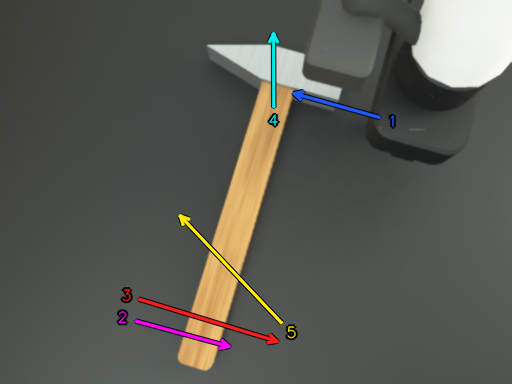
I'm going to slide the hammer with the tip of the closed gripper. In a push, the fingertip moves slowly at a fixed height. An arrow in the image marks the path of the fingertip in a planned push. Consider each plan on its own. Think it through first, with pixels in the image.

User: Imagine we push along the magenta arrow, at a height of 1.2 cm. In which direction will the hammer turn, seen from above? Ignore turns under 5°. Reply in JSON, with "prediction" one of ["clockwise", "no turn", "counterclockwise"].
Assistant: Center of mass: (281, 91)
Path: (136, 321) to (228, 346)
Looking along the push, its line passes 19.7 cm right of the center of mass.
Pushing on the right turns it counterclockwise.
Answer: {"prediction": "counterclockwise"}

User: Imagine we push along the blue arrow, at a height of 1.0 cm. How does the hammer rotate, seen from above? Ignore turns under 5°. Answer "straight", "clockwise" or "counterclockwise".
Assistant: Center of mass: (281, 91)
Path: (379, 117) to (294, 93)
Looking along the push, its line passes 0.2 cm right of the center of mass.
That leaves almost no lever to turn it.
Answer: straight
